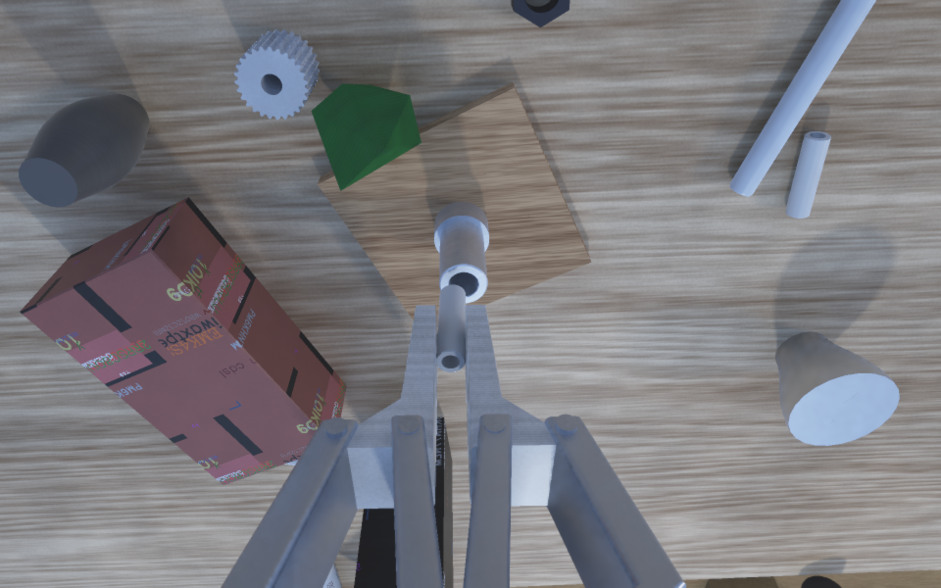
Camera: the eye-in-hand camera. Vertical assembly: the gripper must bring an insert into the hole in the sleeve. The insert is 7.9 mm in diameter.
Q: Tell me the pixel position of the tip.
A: (452, 295)

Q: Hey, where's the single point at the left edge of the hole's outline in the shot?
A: (448, 285)

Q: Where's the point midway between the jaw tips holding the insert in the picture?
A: (451, 334)

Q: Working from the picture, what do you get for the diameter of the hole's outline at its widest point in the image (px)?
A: 30

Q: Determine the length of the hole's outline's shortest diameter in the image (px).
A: 24

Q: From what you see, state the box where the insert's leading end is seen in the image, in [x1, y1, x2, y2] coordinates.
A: [439, 284, 465, 305]

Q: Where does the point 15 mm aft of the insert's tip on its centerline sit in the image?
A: (451, 326)

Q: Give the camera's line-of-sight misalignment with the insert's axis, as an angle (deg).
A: 36.7

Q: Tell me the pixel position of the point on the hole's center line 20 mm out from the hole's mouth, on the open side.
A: (465, 325)

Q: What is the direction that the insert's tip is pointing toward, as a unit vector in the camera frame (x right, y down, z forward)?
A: [0.00, -0.60, 0.80]

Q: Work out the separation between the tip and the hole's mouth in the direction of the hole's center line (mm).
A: 6.1

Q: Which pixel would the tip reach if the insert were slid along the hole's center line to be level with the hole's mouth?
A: (452, 283)

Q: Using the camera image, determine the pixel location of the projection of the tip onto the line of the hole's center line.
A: (464, 296)

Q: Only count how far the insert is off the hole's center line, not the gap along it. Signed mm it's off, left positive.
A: 3.4 mm

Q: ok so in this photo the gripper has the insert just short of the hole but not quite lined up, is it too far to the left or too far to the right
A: too far to the left

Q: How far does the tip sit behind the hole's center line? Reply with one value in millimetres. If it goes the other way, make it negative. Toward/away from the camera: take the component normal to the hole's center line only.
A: -0.7

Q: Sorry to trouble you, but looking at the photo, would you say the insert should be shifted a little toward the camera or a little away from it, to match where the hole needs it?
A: away

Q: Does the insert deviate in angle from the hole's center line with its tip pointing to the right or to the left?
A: right
